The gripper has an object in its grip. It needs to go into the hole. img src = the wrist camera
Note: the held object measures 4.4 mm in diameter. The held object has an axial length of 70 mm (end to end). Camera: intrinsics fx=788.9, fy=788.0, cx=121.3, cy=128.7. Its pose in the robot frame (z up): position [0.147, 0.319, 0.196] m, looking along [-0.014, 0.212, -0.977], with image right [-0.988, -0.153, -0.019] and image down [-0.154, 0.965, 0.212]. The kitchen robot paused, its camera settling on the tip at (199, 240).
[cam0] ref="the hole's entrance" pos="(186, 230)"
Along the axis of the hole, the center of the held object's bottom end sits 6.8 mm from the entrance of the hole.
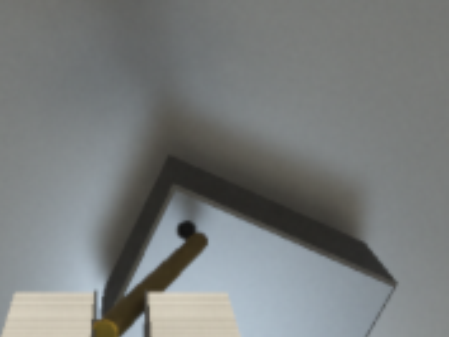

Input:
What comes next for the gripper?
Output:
Swing the object's back end 15 degrees right and 11 degrees farther from the camera, pivoting on its tip. Move the object 3 mm left and 1 mm closer to the camera. Then push it straight in.

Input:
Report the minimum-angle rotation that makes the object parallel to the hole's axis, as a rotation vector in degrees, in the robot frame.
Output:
[-5, -18, 0]

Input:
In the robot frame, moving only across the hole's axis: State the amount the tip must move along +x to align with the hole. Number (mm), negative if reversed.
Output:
3

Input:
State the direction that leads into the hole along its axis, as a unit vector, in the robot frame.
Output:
[0.00, 0.00, -1.00]

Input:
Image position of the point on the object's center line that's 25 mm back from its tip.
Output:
(174, 265)

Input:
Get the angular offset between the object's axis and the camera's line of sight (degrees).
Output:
17

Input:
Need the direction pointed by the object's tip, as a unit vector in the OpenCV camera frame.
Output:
[0.30, -0.07, 0.95]

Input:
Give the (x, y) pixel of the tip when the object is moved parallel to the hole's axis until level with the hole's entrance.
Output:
(197, 231)

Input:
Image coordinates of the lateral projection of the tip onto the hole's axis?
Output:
(188, 240)
